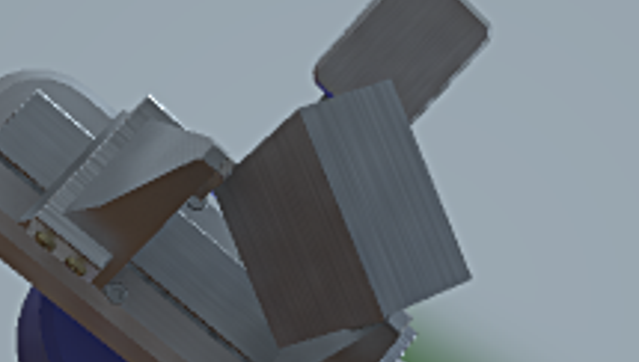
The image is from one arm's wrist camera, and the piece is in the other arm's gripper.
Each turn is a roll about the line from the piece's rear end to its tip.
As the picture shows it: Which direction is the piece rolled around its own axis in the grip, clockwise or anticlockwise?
clockwise

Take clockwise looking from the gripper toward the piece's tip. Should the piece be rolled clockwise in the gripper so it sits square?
yes
